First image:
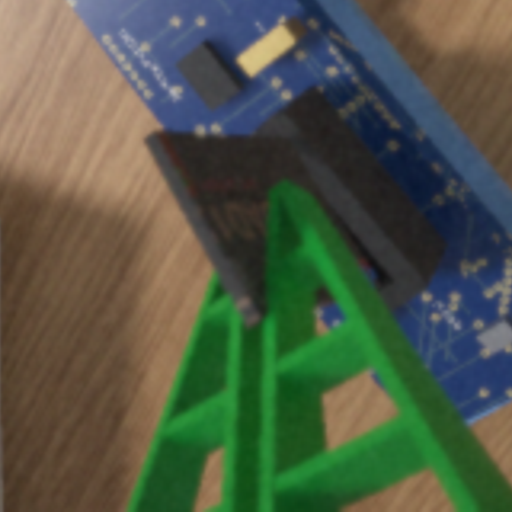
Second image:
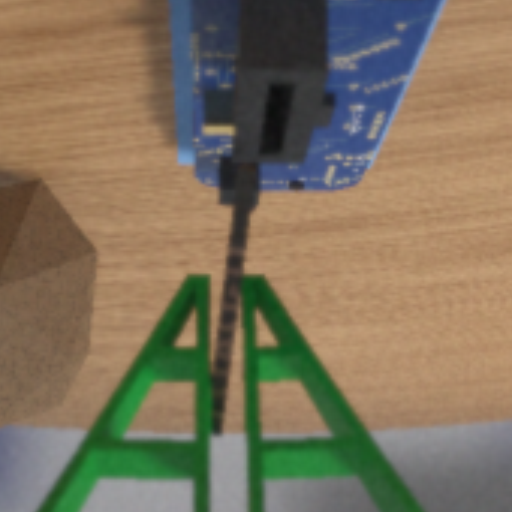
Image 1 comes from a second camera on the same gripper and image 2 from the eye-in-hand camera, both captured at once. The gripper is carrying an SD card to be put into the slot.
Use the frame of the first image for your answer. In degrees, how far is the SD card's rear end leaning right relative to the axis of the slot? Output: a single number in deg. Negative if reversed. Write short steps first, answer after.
Leading end at (328, 214)
30 mm back along its center line: (208, 226)
If it were straight, that would be at (245, 321)
The difference has a component of 42.8 px left
At about 8.83 px/mm, that's 42.8 / 8.83 = 4.8 mm
Its rear end leans asin(4.8 / 30) = 9° that way, so its leading end points right
Final answer: -9
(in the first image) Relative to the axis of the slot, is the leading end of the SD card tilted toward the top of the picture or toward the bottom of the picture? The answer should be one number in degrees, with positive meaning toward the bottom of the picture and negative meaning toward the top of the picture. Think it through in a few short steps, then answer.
Leading end at (328, 214)
30 mm back along its center line: (208, 226)
If it were straight, that would be at (245, 321)
The difference has a component of 79.6 px toward the top of the picture
At about 8.0 px/mm, that's 79.6 / 8.0 = 10.0 mm
Its rear end leans asin(10.0 / 30) = 19° that way, so its leading end points toward the bottom of the picture
Final answer: 19
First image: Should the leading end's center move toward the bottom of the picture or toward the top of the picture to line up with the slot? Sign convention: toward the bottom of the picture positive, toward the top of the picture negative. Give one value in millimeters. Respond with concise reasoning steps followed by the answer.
Leading end at (328, 214), slot at (330, 219)
Gap along the axis ≈ 5.4 mm
Pushed straight in, it lands at (340, 199)
Its miss has a component of 21.8 px toward the top of the picture
Scale that way ≈ 6.5 px/mm
Offset = 21.8 / 6.5 = 3.4 mm
Final answer: 3.4
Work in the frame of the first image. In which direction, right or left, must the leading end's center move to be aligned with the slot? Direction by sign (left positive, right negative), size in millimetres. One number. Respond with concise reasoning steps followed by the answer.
Leading end at (328, 214), slot at (330, 219)
Gap along the axis ≈ 5.4 mm
Pushed straight in, it lands at (340, 199)
Its miss has a component of 10.1 px right
Scale that way ≈ 7.09 px/mm
Offset = 10.1 / 7.09 = 1.4 mm
Final answer: 1.4
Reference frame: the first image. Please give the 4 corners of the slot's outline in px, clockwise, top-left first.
(264, 156), (281, 144), (395, 281), (378, 292)
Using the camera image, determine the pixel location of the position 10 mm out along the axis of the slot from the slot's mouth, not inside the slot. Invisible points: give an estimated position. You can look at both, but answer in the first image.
(307, 250)
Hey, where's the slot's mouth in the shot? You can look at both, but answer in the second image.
(275, 122)
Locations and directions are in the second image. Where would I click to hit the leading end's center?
(248, 166)
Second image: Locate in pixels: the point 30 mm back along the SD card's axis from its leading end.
(218, 394)
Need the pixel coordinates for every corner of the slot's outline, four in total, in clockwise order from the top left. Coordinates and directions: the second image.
(268, 82), (296, 83), (281, 155), (257, 155)
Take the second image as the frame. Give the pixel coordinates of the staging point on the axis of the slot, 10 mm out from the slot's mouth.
(275, 197)
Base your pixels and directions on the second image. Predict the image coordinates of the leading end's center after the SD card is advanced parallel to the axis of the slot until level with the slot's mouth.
(249, 126)
